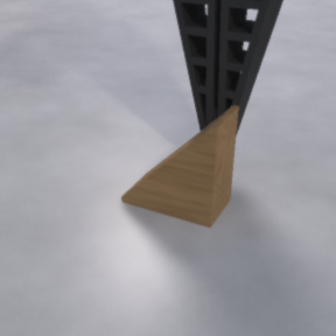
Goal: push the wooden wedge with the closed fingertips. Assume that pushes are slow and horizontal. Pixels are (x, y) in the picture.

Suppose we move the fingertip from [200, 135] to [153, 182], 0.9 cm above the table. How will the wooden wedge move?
It slides, and turns counterclockwise by about 45° (seen from above).
